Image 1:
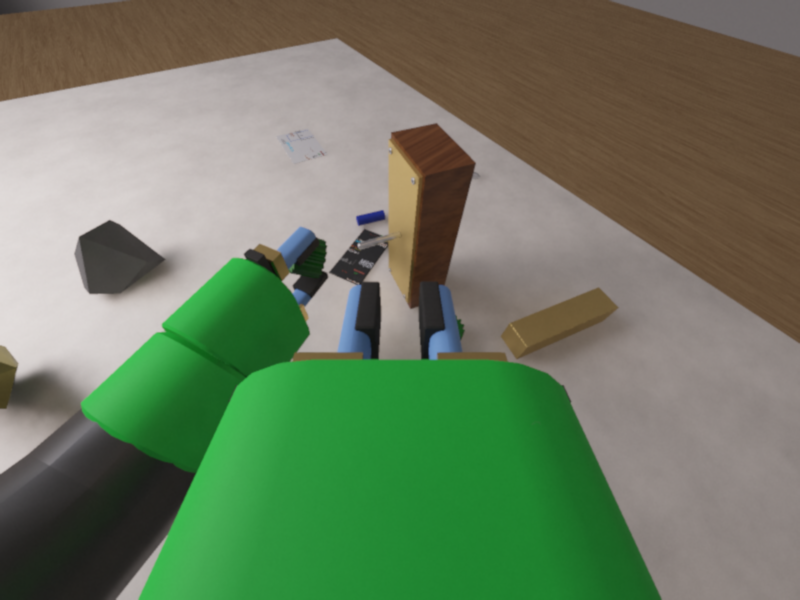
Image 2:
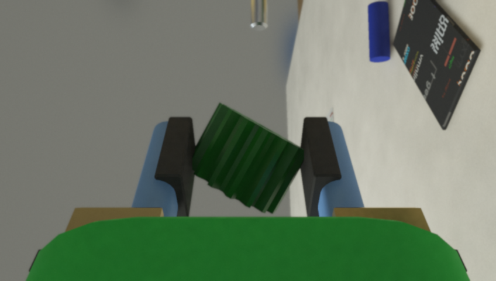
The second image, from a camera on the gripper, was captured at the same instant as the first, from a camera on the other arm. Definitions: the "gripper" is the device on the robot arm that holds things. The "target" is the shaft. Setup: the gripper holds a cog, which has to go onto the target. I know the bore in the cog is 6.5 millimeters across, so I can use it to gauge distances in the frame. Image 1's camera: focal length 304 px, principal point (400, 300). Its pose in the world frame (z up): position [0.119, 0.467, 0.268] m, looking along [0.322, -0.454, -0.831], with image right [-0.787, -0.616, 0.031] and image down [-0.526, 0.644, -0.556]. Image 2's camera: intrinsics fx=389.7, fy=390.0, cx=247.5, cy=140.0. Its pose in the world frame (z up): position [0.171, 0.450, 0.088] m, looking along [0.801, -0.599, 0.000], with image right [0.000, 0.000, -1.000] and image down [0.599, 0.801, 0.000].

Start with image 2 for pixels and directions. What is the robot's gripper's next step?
Swing the cog's rear end 30° to the right and 12° nearer to the camera, pivoting on its leading end. Shift the cog 2 mm to the left. Then slide it straight on.
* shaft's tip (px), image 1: (358, 246)
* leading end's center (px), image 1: (320, 259)
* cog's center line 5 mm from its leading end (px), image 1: (314, 257)
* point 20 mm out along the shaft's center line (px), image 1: (334, 253)
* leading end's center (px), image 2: (264, 127)
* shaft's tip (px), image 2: (259, 28)
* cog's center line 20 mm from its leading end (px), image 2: (232, 183)
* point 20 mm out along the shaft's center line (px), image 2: (259, 88)
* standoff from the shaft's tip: 32 mm
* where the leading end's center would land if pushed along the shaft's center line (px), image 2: (263, 27)
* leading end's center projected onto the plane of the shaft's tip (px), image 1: (358, 247)
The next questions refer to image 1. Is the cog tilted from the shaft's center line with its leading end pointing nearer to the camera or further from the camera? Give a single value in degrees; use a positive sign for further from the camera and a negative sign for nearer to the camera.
+14
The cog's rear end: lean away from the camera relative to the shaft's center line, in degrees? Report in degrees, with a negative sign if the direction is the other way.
-14
